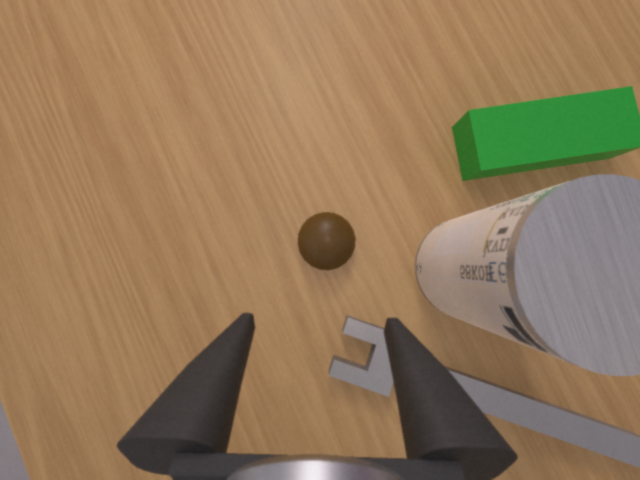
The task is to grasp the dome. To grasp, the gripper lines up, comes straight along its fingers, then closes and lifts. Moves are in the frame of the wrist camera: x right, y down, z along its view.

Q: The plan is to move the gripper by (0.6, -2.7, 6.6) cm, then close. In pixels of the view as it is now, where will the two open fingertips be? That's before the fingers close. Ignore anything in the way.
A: (283, 256) and (372, 259)

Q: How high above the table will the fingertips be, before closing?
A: 1.1 cm

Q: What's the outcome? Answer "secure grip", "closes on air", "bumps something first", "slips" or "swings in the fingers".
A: slips
